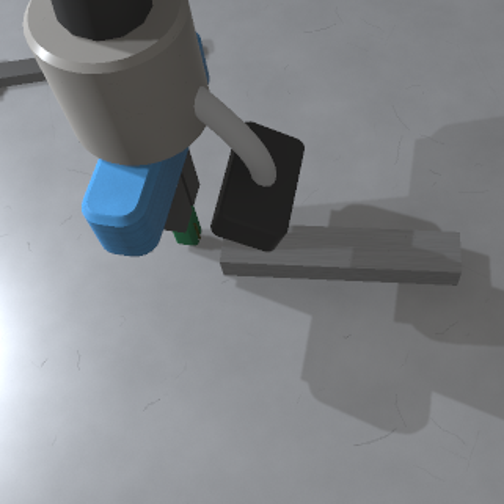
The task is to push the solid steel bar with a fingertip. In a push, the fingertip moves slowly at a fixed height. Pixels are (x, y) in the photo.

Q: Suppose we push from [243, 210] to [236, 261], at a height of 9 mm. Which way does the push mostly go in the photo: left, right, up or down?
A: down

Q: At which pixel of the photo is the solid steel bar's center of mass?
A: [340, 253]

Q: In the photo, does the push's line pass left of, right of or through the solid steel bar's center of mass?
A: Left of it

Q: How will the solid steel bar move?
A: It slides, and turns counterclockwise by about 15° (seen from above).
